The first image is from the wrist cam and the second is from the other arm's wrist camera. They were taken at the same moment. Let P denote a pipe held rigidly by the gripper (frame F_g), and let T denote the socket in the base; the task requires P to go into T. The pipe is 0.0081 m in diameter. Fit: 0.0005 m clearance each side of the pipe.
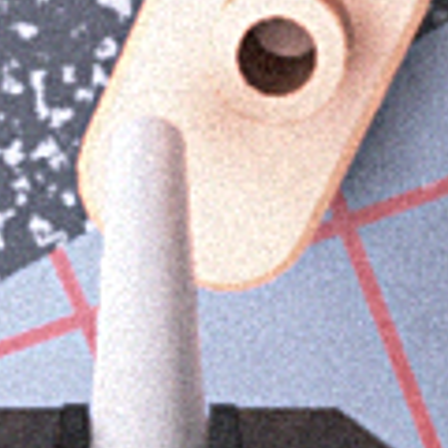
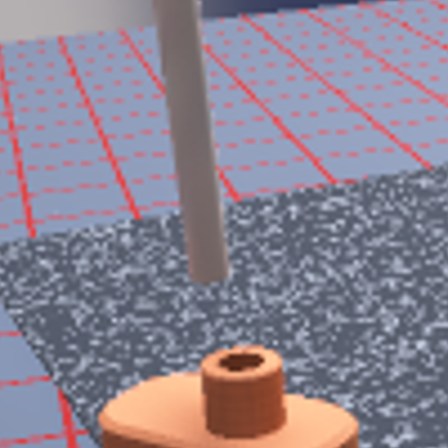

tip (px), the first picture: (149, 151)
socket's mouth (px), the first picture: (276, 56)
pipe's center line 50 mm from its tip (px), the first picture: (149, 293)
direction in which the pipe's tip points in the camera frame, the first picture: [0.00, -0.36, 0.93]
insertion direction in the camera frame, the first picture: [0.12, -0.35, 0.93]
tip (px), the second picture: (210, 274)
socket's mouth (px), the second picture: (241, 361)
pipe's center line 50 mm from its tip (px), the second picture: (177, 20)
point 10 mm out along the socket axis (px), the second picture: (236, 312)
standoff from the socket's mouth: 0.0132 m
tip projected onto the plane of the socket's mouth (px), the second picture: (215, 337)
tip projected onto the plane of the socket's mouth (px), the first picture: (163, 123)
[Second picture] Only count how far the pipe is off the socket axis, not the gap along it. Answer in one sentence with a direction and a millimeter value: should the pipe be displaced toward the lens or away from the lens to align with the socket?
It should be displaced 14.1 mm toward the lens.
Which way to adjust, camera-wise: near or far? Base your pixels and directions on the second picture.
Near.
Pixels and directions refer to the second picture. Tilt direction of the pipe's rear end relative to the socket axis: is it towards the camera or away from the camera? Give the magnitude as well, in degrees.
towards, 7 degrees
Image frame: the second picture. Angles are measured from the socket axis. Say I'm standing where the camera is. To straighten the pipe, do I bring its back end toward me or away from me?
Away
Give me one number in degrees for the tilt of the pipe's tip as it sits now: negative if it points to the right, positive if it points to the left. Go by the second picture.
-2°
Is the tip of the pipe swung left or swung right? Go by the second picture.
It's swung right.
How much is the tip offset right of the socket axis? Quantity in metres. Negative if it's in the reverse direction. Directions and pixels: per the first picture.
-0.0125
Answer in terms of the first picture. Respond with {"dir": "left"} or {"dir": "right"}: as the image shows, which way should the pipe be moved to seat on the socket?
{"dir": "right"}
